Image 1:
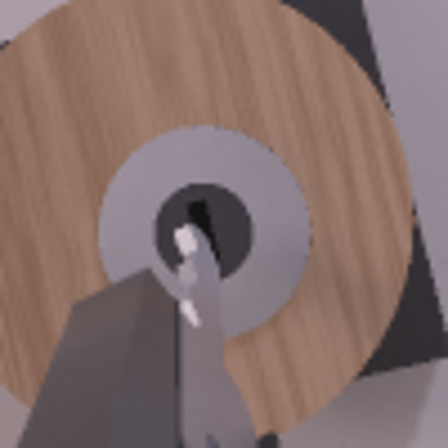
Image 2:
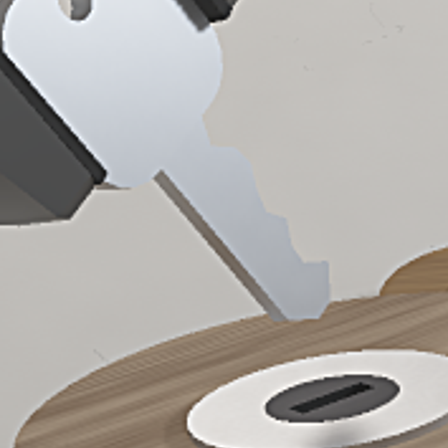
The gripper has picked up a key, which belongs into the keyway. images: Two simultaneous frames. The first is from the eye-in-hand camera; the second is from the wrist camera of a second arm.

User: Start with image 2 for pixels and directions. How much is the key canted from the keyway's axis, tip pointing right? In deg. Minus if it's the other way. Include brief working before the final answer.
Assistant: Tip at (317, 309)
30 mm back along its center line: (144, 100)
If it were straight, that would be at (271, 28)
The difference has a component of 134.5 px left
At about 10.13 px/mm, that's 134.5 / 10.13 = 13.3 mm
Its tail end leans asin(13.3 / 30) = 26° that way, so its tip points right
Final answer: 26

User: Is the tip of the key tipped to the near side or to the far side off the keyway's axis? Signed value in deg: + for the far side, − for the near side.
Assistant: 16

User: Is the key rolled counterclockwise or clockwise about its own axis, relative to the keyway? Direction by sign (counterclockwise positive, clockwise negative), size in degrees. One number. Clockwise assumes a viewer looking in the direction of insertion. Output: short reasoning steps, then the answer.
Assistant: Across its tip, its midline runs from (311, 318) to (323, 300)
Matched to the keyway, that would run from (309, 318) to (325, 301)
So it's rolled about 15° counterclockwise
Final answer: 15
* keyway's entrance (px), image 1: (203, 232)
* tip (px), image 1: (196, 238)
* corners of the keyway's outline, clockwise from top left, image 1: (186, 203), (205, 198), (221, 261), (201, 266)
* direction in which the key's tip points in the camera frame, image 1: [-0.02, -0.45, 0.89]
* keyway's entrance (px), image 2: (332, 398)
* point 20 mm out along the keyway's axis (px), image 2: (302, 219)
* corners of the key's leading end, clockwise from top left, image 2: (315, 301), (330, 300), (318, 318), (304, 319)
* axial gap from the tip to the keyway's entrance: 10.1 mm
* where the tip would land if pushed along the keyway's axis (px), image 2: (331, 398)
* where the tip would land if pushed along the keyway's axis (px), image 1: (203, 232)
